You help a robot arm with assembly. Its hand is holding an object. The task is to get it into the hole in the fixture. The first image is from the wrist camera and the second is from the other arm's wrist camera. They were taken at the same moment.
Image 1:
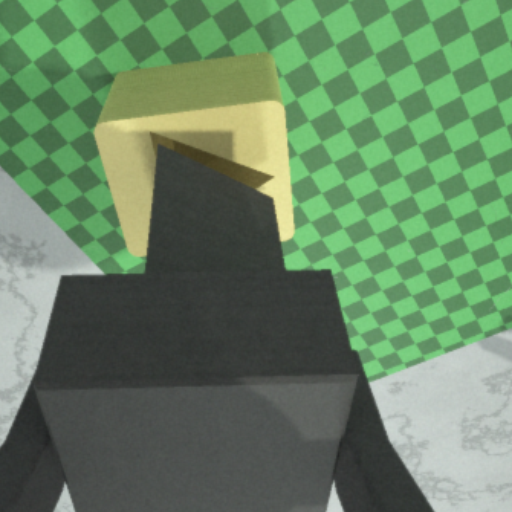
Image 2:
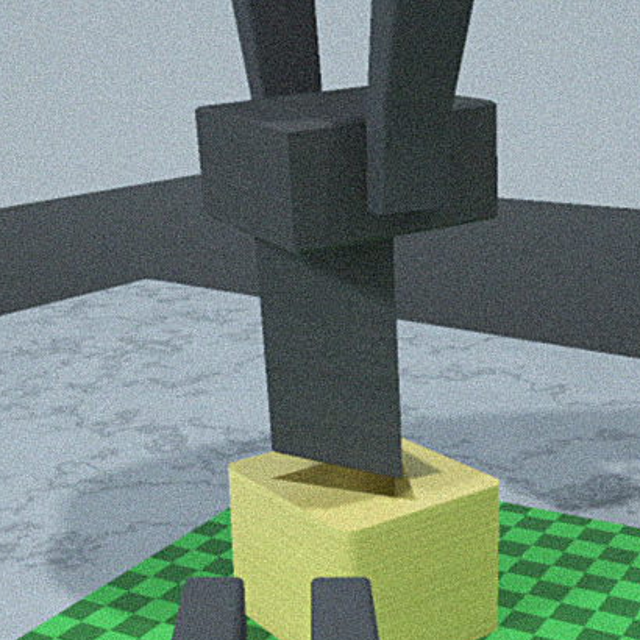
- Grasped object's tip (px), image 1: (199, 197)
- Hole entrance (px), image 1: (199, 185)
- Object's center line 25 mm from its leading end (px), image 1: (199, 245)
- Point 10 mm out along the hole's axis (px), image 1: (199, 201)
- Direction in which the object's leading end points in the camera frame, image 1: [-0.03, -0.64, 0.77]
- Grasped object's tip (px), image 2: (358, 450)
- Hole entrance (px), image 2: (360, 473)
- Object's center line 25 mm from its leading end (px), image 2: (353, 368)
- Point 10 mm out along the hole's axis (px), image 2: (359, 440)
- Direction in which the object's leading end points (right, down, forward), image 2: [0.06, 0.94, 0.33]
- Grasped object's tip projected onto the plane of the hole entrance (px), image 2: (359, 473)
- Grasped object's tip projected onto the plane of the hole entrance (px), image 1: (200, 186)
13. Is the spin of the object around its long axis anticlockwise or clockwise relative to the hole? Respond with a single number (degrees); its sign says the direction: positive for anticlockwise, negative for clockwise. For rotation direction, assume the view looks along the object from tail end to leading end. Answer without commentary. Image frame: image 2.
-8
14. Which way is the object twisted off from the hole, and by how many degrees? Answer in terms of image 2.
Clockwise, 8°
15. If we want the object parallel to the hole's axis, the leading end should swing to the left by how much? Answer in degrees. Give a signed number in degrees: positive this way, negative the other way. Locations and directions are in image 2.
2
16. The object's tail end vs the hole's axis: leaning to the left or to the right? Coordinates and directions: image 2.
Left
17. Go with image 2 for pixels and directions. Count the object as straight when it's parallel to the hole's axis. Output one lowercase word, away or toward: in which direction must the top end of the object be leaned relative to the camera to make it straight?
away
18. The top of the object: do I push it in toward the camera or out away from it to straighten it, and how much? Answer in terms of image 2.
Out away from the camera, 3 degrees
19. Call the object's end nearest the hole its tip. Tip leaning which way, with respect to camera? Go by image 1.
Toward the camera.
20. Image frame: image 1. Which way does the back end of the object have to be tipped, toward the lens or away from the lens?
Toward the lens
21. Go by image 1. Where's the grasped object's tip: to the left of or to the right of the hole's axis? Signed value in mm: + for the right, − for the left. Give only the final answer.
0.1
